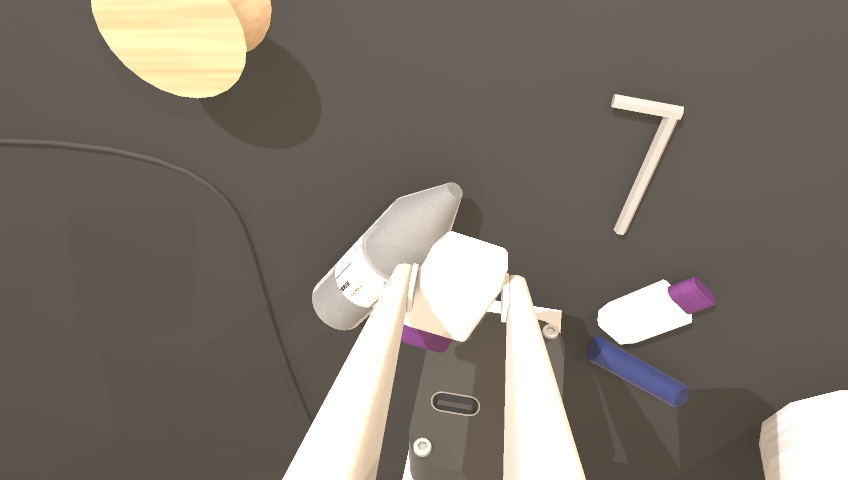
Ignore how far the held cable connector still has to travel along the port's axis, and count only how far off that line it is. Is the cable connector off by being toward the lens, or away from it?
Toward the lens, 2.8 mm.
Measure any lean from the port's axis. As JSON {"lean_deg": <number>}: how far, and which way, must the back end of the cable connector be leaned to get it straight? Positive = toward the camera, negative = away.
{"lean_deg": -2}
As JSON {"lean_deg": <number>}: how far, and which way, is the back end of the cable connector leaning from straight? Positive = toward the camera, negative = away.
{"lean_deg": 2}
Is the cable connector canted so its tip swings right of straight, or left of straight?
Left
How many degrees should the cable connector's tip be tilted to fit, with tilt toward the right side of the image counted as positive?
18°
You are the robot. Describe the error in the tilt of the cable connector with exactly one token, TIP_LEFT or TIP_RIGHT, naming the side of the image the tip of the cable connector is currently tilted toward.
TIP_LEFT
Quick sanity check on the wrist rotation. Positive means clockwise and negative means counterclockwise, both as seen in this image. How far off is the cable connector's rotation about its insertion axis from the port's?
-4°
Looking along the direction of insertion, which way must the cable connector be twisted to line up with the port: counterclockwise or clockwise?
clockwise
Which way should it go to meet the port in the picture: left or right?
Right
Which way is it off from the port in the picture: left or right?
Left
